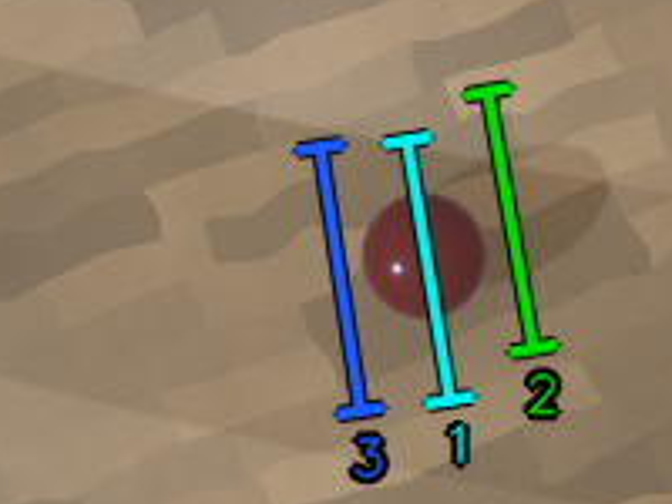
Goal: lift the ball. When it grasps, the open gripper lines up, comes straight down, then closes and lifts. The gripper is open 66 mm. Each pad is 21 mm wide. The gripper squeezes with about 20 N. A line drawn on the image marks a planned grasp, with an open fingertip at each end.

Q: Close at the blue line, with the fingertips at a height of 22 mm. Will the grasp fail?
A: Yes.
